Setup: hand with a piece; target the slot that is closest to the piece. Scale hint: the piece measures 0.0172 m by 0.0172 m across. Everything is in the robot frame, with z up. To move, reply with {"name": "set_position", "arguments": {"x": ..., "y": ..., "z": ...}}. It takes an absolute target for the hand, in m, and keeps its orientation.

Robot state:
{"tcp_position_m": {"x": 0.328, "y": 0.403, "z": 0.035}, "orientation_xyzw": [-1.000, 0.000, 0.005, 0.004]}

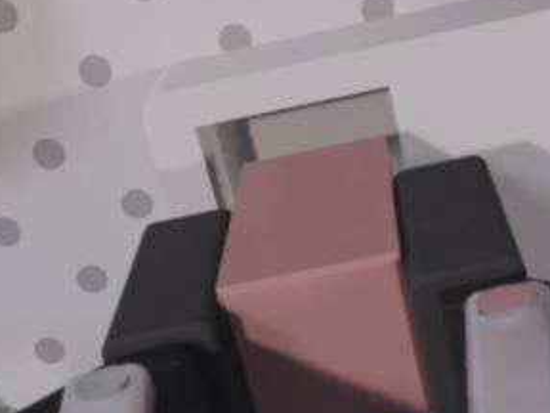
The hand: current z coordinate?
0.035
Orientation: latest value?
[-1.000, 0.000, 0.005, 0.004]
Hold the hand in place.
{"name": "set_position", "arguments": {"x": 0.328, "y": 0.403, "z": 0.035}}
